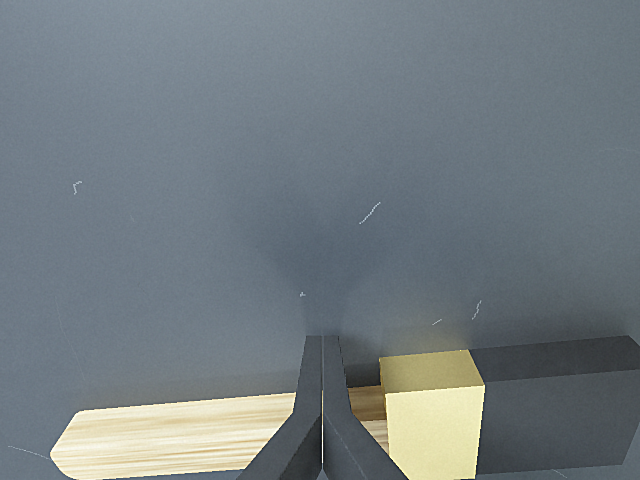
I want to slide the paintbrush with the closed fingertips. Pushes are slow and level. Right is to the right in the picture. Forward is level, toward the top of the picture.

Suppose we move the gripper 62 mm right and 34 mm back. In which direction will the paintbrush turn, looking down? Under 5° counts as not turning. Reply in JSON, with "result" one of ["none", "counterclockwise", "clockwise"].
{"result": "clockwise"}
